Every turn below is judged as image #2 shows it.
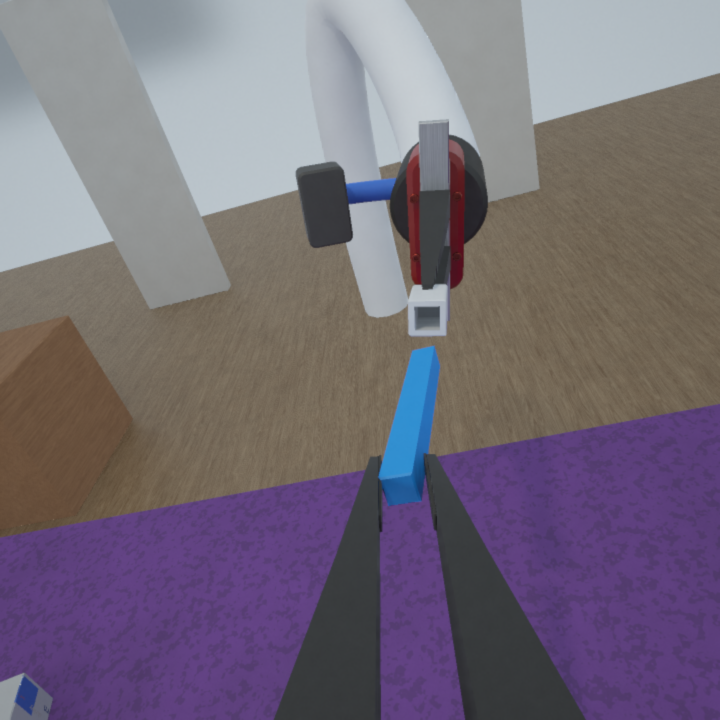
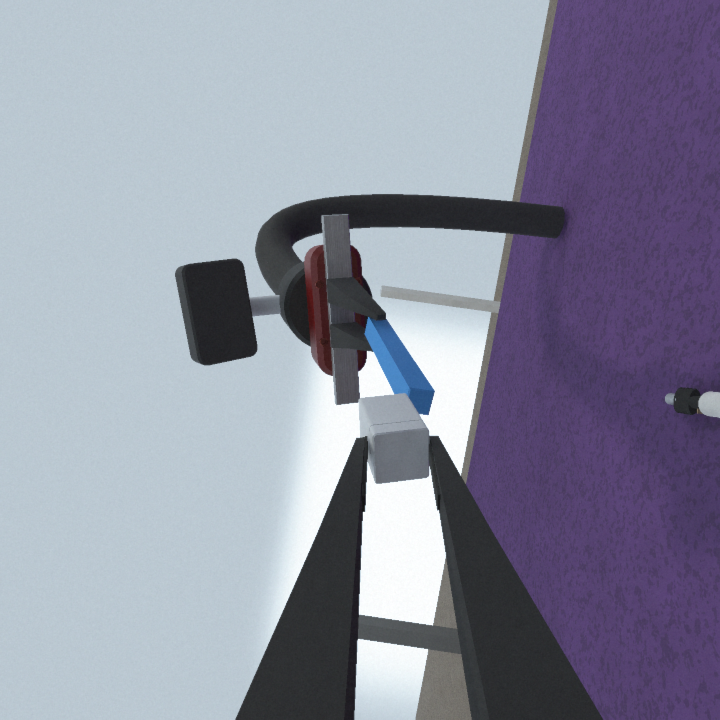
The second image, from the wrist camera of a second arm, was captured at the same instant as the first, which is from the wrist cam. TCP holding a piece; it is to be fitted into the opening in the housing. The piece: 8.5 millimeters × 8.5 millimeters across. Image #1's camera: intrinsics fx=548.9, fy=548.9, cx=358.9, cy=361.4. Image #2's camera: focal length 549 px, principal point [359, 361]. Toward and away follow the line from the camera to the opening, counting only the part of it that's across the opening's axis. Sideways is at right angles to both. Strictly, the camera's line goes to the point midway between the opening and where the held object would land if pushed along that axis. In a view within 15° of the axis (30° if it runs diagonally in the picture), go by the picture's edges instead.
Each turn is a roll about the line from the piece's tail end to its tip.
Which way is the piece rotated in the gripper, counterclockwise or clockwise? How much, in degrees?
14 degrees clockwise

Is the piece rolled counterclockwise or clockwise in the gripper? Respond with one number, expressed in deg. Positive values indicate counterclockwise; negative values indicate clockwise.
-14
